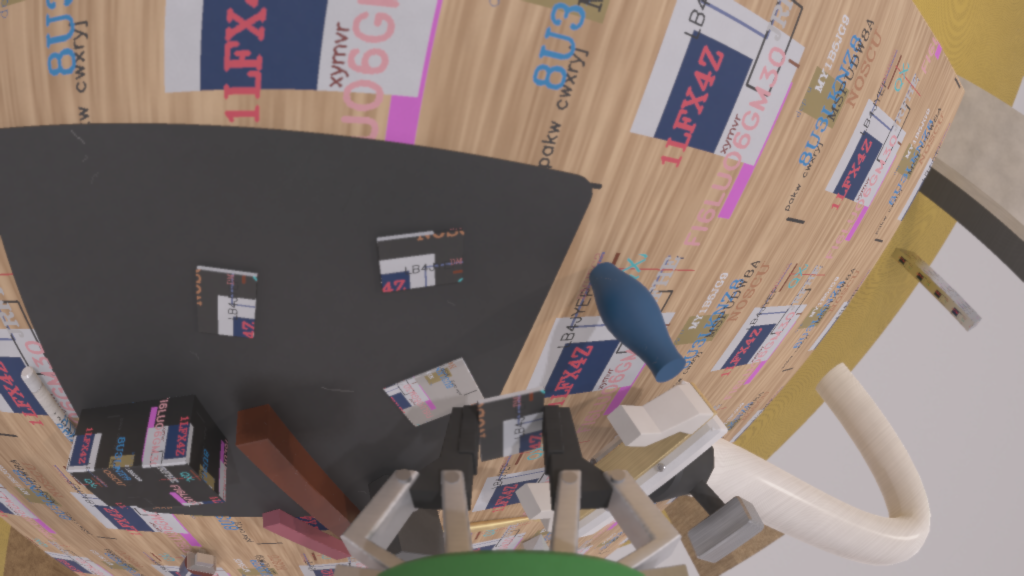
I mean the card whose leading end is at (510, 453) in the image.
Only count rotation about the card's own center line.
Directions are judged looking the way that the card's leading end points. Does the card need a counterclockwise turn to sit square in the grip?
No

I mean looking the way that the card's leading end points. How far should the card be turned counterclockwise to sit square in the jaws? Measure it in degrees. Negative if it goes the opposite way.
-18

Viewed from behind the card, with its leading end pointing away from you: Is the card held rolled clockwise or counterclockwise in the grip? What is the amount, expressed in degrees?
Counterclockwise, 18°

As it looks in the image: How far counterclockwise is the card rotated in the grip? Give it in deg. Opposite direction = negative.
18
